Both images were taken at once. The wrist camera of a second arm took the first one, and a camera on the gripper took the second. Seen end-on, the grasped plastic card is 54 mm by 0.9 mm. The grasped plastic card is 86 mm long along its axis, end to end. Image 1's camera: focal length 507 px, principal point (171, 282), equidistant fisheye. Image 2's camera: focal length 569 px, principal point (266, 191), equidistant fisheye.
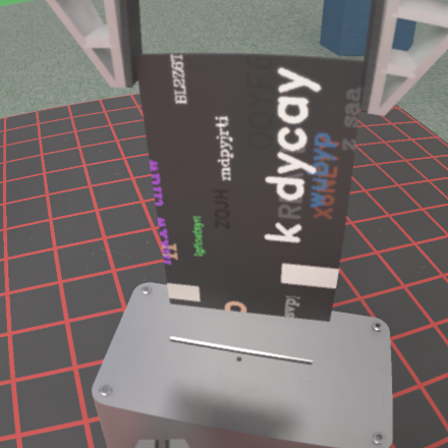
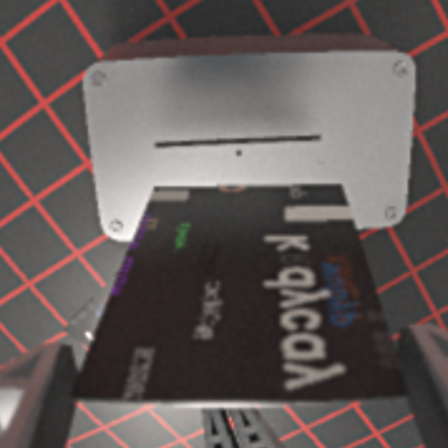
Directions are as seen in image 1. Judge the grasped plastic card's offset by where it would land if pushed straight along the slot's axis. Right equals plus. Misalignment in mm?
1.3 mm
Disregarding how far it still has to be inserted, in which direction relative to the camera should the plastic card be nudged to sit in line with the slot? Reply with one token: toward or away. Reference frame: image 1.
away
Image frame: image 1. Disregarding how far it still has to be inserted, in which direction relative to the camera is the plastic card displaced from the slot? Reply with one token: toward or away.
toward
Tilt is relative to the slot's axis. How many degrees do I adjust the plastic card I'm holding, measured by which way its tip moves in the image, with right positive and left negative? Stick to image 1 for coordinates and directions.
-4°
